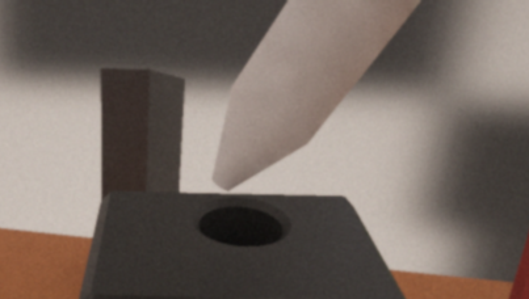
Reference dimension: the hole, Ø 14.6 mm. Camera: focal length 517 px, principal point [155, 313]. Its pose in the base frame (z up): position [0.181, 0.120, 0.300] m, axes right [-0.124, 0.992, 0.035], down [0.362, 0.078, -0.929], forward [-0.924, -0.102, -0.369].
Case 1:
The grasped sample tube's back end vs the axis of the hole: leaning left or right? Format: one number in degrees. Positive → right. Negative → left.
30

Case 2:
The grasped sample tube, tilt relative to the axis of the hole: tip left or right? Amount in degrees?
Left, 30°

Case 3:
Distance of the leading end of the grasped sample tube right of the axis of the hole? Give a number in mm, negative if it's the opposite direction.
-4

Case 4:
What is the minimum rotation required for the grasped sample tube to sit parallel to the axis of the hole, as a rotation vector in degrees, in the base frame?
[28, 6, -9]

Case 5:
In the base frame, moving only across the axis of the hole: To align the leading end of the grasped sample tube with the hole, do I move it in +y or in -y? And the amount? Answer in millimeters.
+y, 4 mm

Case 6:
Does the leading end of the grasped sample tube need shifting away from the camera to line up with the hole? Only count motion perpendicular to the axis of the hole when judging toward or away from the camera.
Yes

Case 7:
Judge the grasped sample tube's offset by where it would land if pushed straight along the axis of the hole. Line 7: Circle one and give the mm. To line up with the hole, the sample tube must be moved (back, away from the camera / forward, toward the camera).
Back, away from the camera, 6 mm

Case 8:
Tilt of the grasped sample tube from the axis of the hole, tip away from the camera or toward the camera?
Toward
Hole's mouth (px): [241, 220]
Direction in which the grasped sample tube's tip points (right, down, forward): [-0.51, 0.68, 0.53]
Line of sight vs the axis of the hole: 61°
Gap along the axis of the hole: 9 mm
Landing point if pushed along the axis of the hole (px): [215, 234]
